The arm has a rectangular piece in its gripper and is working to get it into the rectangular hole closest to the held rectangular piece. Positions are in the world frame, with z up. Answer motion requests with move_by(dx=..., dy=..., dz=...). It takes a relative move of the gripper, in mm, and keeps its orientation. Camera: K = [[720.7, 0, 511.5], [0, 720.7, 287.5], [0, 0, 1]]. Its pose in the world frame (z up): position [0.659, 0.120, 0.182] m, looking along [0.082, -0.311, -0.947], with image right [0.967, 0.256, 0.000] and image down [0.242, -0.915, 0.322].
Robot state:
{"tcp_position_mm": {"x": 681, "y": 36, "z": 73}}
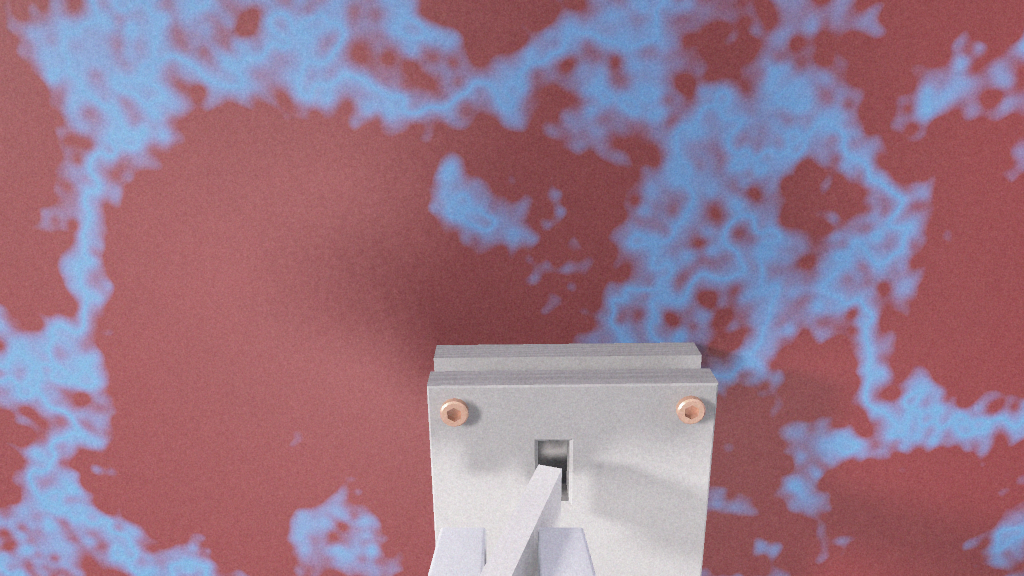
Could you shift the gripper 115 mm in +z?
move_by(dx=0, dy=0, dz=115)
